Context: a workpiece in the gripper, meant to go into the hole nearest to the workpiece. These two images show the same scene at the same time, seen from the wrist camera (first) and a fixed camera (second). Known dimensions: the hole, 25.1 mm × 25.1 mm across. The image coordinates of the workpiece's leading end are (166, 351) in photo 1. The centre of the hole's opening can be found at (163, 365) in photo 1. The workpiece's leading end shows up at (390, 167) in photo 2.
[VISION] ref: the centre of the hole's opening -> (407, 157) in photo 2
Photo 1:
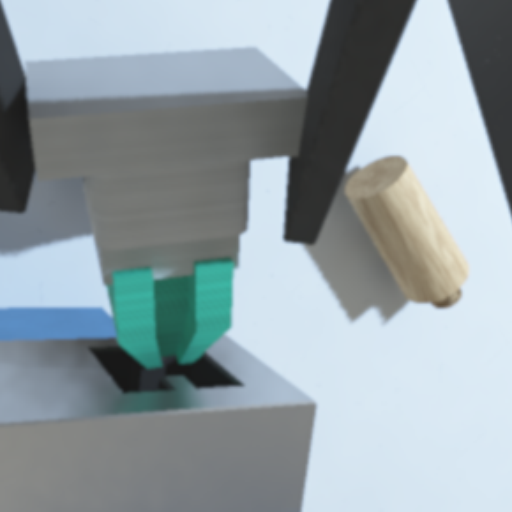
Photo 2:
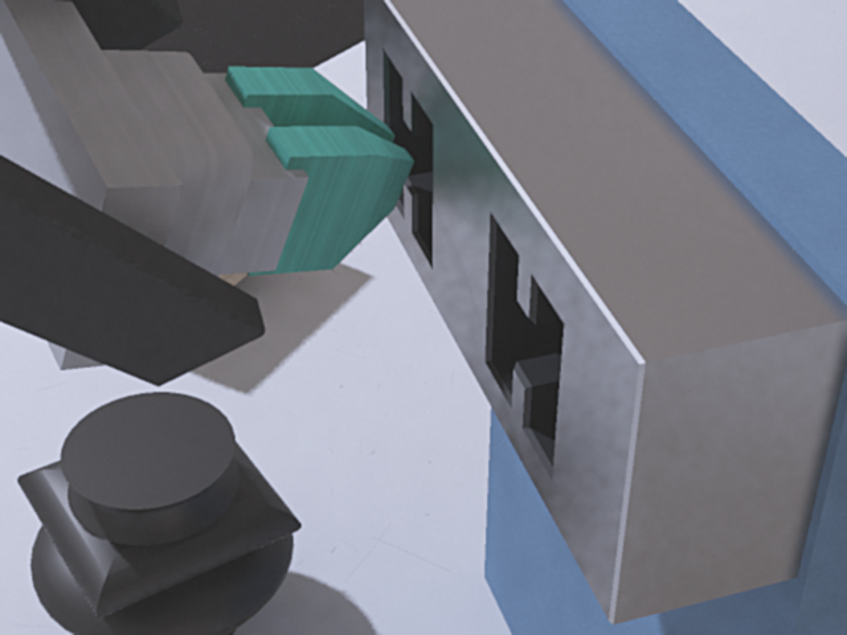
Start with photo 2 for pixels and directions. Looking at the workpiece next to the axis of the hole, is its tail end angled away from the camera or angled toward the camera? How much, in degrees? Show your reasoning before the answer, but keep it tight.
If it were straight, the workpiece would be seen about 76° from end-on
It's seen about 56° from end-on
Its tail end leans 76 - 56 = 20° toward the camera, so its leading end points away from the camera
Answer: toward, 20°
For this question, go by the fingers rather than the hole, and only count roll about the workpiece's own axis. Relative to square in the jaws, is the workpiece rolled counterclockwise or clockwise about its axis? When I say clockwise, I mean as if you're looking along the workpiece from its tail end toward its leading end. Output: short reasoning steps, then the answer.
Across its leading end, its midline runs from (380, 190) to (399, 142)
Square in the fingers, that would run from (377, 184) to (403, 149)
So it's rolled about 18° counterclockwise
Answer: counterclockwise
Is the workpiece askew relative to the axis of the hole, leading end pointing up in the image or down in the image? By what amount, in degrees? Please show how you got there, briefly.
Leading end at (390, 167)
50 mm back along its center line: (100, 175)
If it were straight, that would be at (80, 218)
The difference has a component of 37.9 px up in the image
At about 6.75 px/mm, that's 37.9 / 6.75 = 5.6 mm
Its tail end leans asin(5.6 / 50) = 6° that way, so its leading end points down in the image
Answer: down, 6°
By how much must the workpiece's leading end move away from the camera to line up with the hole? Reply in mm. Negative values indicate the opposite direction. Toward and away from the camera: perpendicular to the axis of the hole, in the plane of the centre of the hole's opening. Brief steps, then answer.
Photo 2: leading end at (390, 167), hole at (407, 157)
Photo 1: leading end at (166, 351), hole at (163, 365)
Let g be the gap along the axis, d the offset away from photo 2's camera, and s the offset downward in photo 2
s ≈ 1.0 mm
In photo 2 it looks 3.0 mm out along the axis: 0.97 g + 0.25 d = 3.0
In photo 1 it looks 0.4 mm across the axis (right is positive): 0.58 d - 0.82 s = 0.4
Solving: g = 2.6 mm, d = 2.1 mm
Answer: -2.1
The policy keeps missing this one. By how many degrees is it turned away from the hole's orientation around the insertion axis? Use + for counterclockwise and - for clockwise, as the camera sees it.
-9°
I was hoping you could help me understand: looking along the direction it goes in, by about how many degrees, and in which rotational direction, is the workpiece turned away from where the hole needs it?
9° clockwise
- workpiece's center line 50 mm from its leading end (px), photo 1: (160, 134)
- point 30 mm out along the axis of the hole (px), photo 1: (177, 228)
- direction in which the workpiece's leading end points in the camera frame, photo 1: [0.00, 0.86, 0.51]
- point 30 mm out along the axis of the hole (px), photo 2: (225, 187)
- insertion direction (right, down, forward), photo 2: [0.95, -0.18, 0.25]
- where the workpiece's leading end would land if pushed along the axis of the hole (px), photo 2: (405, 164)
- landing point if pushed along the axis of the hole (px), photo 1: (165, 362)
